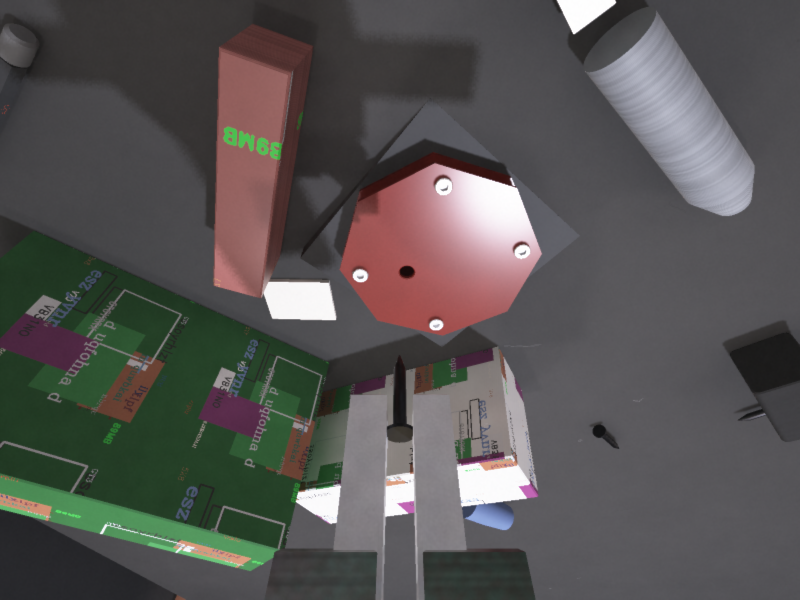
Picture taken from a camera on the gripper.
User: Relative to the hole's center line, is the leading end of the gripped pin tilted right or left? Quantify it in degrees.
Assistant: 0°

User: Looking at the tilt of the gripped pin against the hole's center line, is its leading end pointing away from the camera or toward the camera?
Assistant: toward

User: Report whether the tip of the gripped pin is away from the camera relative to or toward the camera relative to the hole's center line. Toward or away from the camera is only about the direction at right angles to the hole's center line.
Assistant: toward

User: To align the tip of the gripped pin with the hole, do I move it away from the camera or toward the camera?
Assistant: away

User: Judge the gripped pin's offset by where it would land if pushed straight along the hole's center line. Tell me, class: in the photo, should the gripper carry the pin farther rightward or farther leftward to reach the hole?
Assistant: It should carry it farther rightward.
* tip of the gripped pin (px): [399, 355]
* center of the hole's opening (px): [406, 272]
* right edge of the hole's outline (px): [414, 272]
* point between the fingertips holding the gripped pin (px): [399, 404]
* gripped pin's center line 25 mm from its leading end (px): [399, 430]
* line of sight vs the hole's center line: 35°
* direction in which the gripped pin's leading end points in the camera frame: [0.00, -0.68, 0.73]
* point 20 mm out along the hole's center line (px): [407, 304]
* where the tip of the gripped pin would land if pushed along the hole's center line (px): [399, 267]
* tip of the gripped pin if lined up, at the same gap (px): [408, 361]
